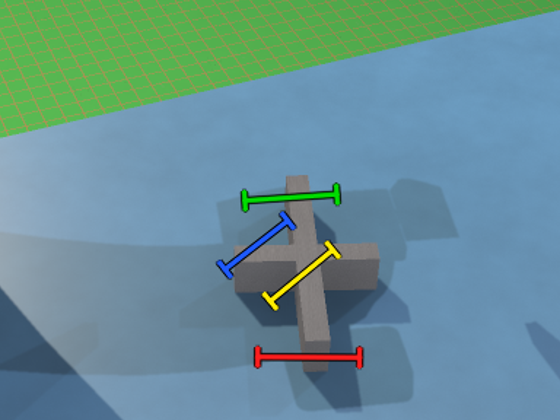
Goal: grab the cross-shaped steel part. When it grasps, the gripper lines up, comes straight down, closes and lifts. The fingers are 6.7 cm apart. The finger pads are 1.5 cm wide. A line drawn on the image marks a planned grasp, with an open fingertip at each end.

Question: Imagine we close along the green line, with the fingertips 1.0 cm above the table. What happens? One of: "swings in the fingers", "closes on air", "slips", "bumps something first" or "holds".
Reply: swings in the fingers
